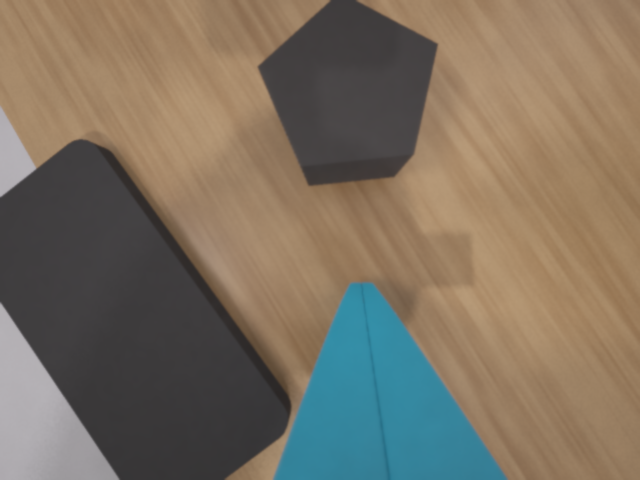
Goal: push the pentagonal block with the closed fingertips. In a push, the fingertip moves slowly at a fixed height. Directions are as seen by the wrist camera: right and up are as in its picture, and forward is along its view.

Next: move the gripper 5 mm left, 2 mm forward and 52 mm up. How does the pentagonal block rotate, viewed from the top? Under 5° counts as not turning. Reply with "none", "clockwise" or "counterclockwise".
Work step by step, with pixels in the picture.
The push goes from (360, 287) to (348, 149).
In the picture, it goes mostly up.
The center of mass is at (347, 106). Projected to the push's height, it's at (346, 116).
The push's line passes through the center of mass.
Pushing up, through the center of mass, slides it with almost no turn.
Answer: none
